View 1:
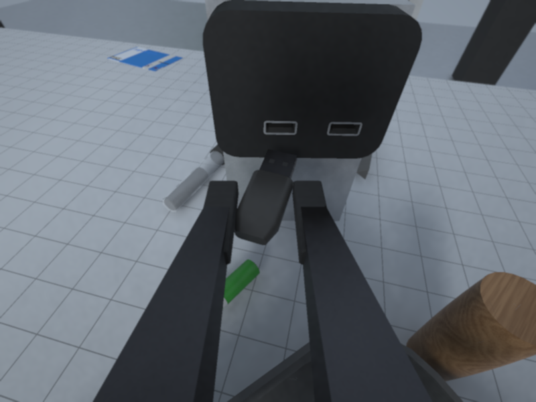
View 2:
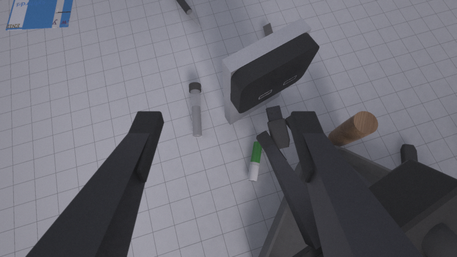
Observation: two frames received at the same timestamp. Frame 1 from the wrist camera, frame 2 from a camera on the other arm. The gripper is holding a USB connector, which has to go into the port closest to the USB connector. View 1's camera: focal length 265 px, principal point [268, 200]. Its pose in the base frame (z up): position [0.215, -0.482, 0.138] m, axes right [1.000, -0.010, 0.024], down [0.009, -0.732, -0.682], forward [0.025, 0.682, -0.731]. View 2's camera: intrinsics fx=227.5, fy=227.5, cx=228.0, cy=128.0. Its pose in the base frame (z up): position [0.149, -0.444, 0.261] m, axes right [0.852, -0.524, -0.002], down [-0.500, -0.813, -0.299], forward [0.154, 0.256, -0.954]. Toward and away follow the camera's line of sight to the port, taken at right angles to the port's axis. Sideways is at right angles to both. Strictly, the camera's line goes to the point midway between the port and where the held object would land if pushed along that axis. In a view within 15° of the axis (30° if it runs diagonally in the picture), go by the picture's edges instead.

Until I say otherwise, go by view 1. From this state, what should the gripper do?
Swing the USB connector's tail end 20° to the right and 10° toward the viewer, pivoting on its tip. Shift the USB connector 5.2 mm toward the viewer. Then push it straight in.
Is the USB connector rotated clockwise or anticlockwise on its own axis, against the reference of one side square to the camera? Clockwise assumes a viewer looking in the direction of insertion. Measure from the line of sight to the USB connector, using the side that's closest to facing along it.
Anticlockwise
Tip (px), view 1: [282, 155]
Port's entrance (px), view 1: [280, 127]
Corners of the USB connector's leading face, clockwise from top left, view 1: [268, 148], [297, 155], [296, 162], [268, 156]
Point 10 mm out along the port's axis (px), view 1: [281, 142]
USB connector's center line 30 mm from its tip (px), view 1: [257, 219]
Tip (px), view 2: [272, 107]
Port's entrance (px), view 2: [265, 94]
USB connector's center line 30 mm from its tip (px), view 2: [280, 140]
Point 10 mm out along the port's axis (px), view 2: [271, 103]
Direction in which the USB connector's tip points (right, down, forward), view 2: [-0.22, -0.97, 0.09]
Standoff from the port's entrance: 11.9 mm
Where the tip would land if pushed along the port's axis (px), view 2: [264, 96]
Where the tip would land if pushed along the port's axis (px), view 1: [281, 138]
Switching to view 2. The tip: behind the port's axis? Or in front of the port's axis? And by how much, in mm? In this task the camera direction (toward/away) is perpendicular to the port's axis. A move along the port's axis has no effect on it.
Behind, 5.0 mm
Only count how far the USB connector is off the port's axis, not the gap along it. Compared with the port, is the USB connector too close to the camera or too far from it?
Too far
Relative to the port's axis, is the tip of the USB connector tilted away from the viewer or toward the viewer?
Toward
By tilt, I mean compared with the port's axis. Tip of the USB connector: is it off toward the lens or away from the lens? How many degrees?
Toward the lens, 4°
